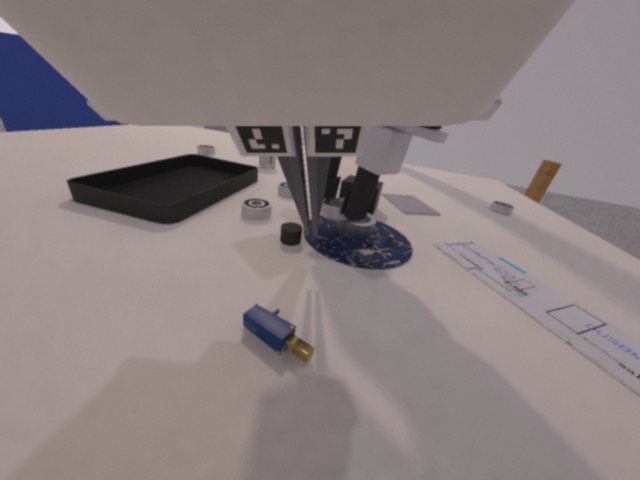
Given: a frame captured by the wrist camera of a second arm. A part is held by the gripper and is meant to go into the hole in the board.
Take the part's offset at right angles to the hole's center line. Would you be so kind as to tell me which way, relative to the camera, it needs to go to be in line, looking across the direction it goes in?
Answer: Away from the camera

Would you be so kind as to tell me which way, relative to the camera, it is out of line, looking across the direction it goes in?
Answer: Toward the camera

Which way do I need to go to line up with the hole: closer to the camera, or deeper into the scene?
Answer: Deeper into the scene.

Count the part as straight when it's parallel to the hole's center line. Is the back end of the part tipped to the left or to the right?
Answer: left

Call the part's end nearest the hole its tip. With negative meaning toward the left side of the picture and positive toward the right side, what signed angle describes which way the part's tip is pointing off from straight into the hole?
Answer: +7°

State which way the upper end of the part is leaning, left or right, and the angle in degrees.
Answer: Left, 7 degrees

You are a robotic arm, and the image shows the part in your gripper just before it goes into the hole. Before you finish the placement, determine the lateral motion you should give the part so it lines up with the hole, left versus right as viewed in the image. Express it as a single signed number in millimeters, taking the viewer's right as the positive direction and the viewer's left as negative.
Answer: +17.2 mm

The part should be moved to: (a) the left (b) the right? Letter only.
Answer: b
